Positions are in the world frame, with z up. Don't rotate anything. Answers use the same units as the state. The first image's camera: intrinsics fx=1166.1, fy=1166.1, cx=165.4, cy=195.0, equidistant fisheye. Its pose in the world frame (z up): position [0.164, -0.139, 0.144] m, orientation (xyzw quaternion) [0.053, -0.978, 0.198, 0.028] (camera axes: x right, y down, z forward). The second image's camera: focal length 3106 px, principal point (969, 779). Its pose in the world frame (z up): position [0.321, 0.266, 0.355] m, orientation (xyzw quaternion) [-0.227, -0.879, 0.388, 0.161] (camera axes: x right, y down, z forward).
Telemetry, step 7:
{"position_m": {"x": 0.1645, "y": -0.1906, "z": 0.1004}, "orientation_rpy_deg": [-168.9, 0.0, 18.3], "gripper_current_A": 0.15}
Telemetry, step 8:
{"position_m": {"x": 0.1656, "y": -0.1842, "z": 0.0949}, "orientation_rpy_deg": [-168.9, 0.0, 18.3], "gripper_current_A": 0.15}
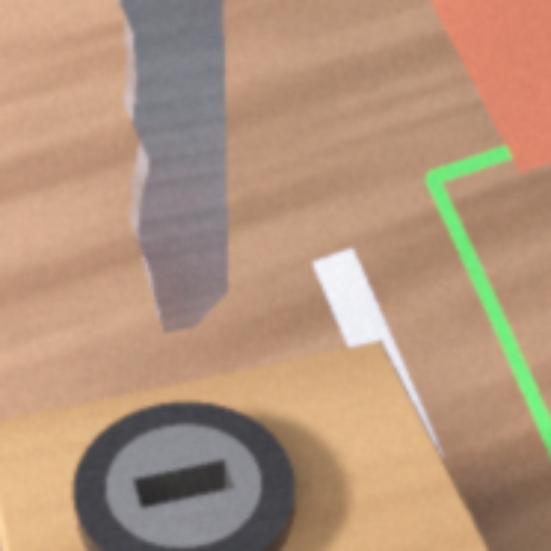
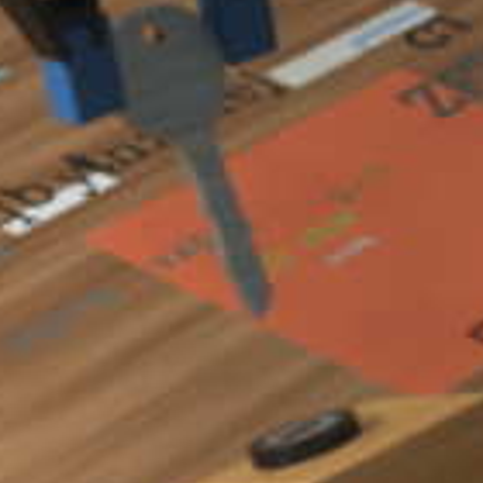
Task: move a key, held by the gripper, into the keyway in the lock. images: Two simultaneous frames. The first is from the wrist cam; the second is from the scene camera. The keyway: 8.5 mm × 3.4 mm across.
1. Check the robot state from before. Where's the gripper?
{"x": 0.1656, "y": -0.1842, "z": 0.0949}
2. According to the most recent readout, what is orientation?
[-168.9, 0.0, 18.3]
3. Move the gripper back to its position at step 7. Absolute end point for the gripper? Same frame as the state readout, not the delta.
{"x": 0.1645, "y": -0.1906, "z": 0.1004}
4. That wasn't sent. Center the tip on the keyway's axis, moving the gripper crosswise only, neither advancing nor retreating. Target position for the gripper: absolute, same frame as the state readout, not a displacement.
{"x": 0.1657, "y": -0.1842, "z": 0.0949}
